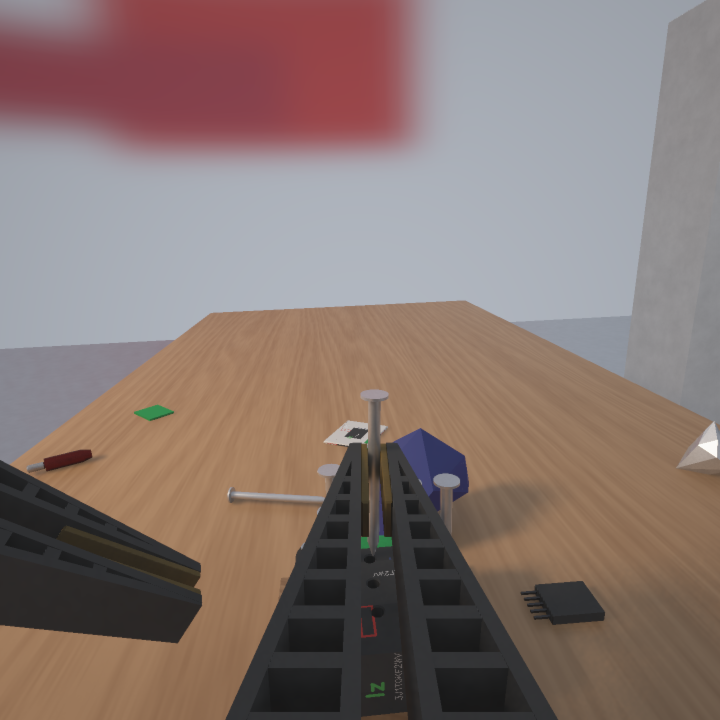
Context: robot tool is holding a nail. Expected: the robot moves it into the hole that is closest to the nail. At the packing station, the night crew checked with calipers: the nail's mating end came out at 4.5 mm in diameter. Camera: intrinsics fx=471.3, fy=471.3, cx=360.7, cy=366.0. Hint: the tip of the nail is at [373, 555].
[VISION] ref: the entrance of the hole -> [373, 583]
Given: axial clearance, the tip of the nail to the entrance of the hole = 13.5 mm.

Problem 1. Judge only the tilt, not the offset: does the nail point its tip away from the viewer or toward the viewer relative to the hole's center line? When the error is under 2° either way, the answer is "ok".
ok

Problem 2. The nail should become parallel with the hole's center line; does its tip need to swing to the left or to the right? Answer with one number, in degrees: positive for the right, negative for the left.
2

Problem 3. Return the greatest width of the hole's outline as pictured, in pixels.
12

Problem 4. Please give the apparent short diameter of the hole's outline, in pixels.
9

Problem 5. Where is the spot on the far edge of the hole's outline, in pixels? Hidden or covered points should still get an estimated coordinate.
[373, 578]

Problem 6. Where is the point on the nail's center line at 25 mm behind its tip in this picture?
[373, 498]

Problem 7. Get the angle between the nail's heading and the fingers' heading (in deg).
90

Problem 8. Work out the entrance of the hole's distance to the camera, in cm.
20.4 cm

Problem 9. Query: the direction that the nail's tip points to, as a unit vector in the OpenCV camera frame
[0.00, 0.96, 0.28]

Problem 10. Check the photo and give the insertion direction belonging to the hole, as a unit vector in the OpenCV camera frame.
[0.04, 0.96, 0.28]

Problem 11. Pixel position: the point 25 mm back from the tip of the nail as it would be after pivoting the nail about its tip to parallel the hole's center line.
[371, 498]

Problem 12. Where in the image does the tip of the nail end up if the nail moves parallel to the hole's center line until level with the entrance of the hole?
[374, 584]
